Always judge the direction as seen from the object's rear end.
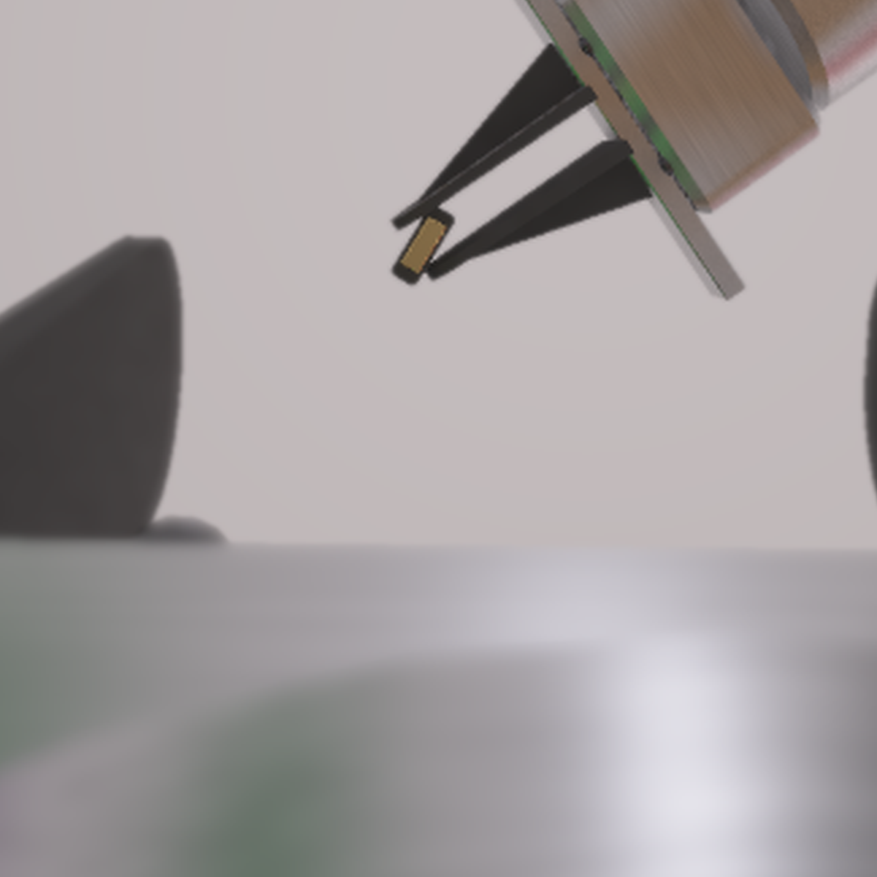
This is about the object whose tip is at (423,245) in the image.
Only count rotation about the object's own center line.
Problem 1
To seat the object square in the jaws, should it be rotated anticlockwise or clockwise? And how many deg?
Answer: Anticlockwise, 24 degrees
